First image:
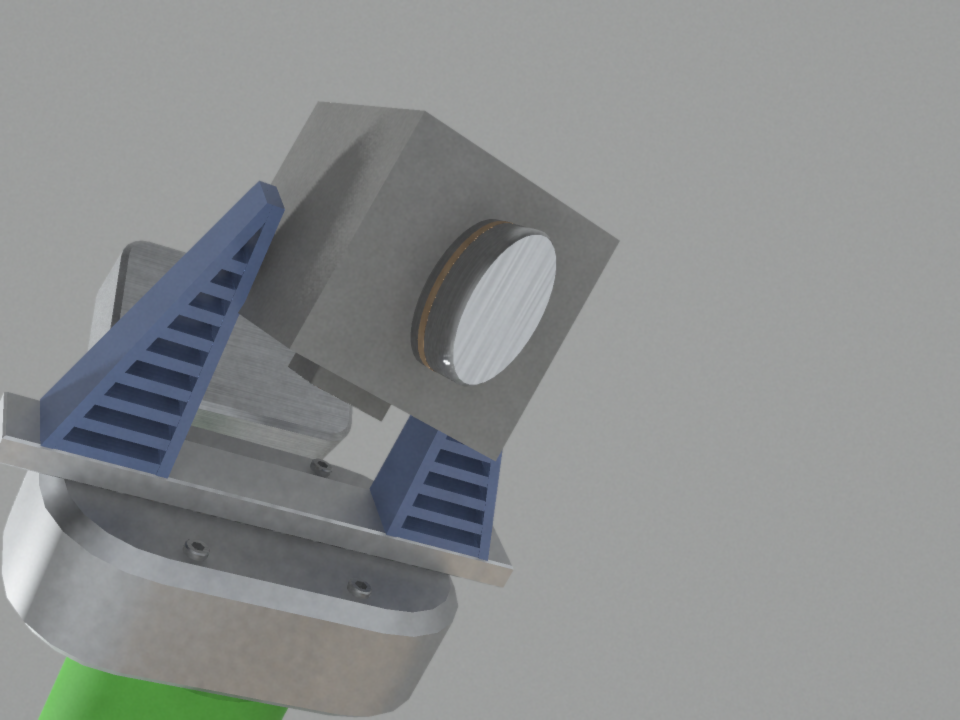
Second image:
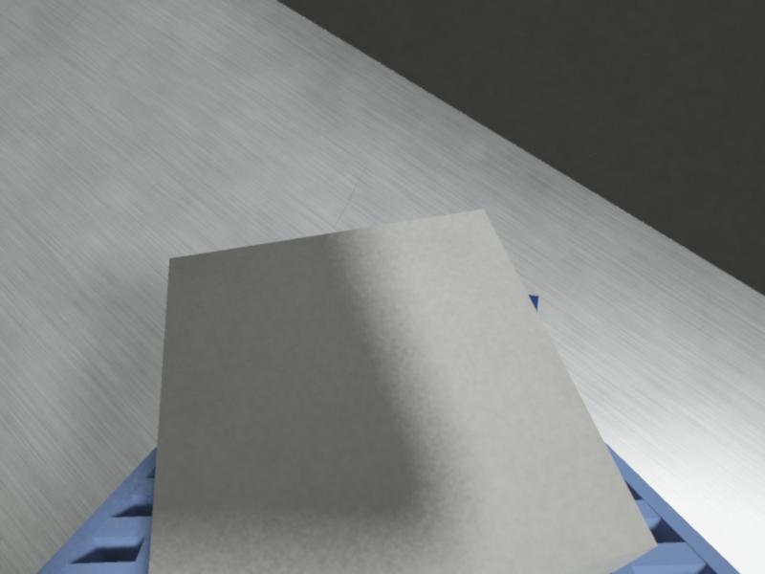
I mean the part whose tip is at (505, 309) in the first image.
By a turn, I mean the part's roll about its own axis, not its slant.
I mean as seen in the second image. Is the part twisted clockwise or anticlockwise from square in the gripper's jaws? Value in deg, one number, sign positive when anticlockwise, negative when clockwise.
+11
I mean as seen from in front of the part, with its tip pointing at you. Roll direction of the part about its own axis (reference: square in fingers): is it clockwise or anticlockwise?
Clockwise
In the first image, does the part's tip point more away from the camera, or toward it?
Toward
